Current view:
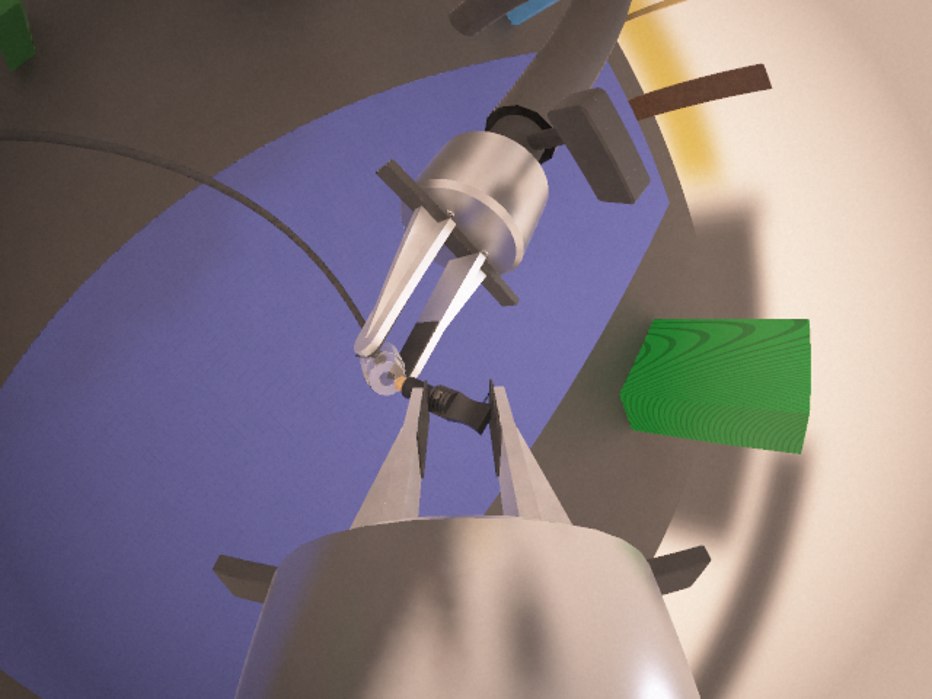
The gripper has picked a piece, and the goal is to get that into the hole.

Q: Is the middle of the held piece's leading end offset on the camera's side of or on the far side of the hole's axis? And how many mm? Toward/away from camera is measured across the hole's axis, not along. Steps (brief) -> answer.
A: Tip at [399, 383], hole at [387, 379]
Gap along the axis ≈ 3.2 mm
Pushed straight in, it lands at [398, 380]
Its miss has a component of 5.2 px away from the camera
Scale that way ≈ 1.85 px/mm
Offset = 5.2 / 1.85 = 2.8 mm
Final answer: 2.8 mm to the far side
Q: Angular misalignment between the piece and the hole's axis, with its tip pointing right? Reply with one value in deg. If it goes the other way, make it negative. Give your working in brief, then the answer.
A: Tip at [399, 383]
50 mm back along its center line: [486, 419]
If it were straight, that would be at [428, 446]
The difference has a component of 66.3 px right
At about 2.69 px/mm, that's 66.3 / 2.69 = 24.6 mm
Its tail end leans asin(24.6 / 50) = 29° that way, so its tip points left
Final answer: -29
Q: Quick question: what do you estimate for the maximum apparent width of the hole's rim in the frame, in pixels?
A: 15
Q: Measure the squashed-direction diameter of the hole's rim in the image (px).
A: 14
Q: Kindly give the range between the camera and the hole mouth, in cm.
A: 17.4 cm
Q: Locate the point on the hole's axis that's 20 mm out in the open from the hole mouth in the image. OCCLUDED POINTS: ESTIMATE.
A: [395, 399]
